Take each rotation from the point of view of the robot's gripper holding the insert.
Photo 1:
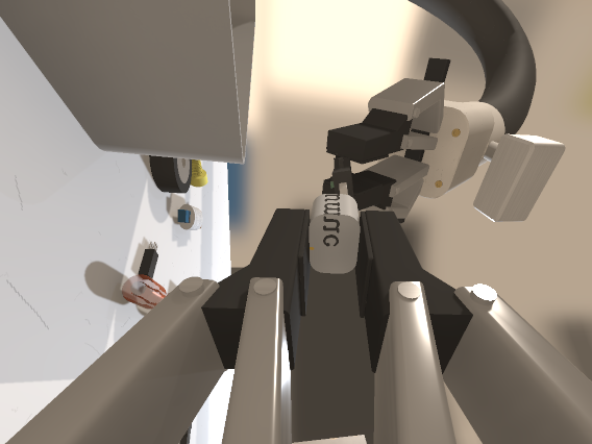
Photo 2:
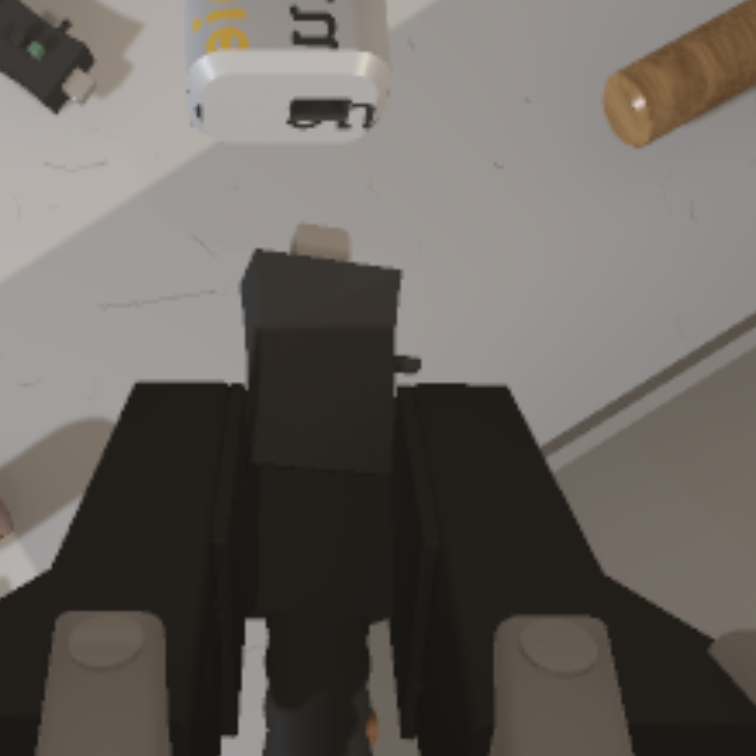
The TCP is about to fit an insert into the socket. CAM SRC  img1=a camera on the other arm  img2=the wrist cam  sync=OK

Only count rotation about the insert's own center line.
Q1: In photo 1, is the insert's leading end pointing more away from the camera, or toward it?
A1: toward
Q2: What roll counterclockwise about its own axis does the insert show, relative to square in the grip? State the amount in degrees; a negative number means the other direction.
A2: -15
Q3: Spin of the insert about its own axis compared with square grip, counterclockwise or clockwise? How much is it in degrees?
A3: clockwise, 15°
